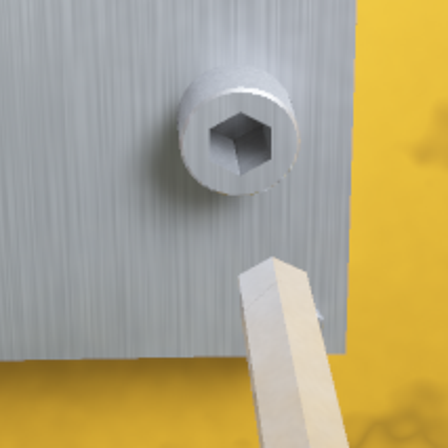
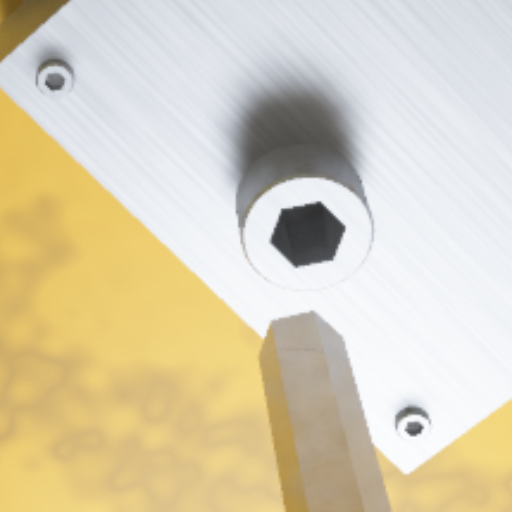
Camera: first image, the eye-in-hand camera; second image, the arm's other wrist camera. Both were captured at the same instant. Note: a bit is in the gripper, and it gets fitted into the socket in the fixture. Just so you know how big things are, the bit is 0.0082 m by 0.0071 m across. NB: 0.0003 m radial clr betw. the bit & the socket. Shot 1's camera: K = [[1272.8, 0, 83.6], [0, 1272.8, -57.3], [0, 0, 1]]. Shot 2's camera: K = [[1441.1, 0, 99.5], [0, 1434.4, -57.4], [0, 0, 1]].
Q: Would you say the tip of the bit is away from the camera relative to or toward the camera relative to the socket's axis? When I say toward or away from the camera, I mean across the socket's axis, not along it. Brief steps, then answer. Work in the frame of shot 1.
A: Shot 1: tip at [272, 288], socket at [240, 144]
Shot 2: tip at [300, 343], socket at [307, 234]
Let g be the gap along the axis, d the offset away from shot 1's camera, and s the offset to the right in shot 1
s ≈ 0.2 mm
In shot 1 it looks 15.4 mm out along the axis: 0.46 g + 0.89 d = 15.4
In shot 2 it looks 9.7 mm out along the axis: 0.5 g - 0.66 d + 0.56 s = 9.7
Solving: g = 25.0 mm, d = 4.4 mm
Final answer: Away
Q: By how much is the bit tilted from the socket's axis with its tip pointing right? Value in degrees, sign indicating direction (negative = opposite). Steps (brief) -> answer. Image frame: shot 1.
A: Tip at [272, 288]
20 mm back along its center line: [296, 410]
If it were straight, that would be at [299, 412]
The difference has a component of 2.5 px left
At about 11.04 px/mm, that's 2.5 / 11.04 = 0.2 mm
Its tail end leans asin(0.2 / 20) = 1° that way, so its tip points right
Final answer: 1
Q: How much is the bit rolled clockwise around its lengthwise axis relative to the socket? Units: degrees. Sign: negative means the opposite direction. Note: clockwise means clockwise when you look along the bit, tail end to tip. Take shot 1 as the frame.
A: -2
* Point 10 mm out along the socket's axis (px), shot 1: [248, 183]
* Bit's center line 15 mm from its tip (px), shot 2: [323, 445]
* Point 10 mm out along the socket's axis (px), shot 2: [318, 282]
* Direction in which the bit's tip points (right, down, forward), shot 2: [0.00, -0.31, 0.95]
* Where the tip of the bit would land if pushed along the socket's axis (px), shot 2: [274, 215]
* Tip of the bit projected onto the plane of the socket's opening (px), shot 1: [248, 175]
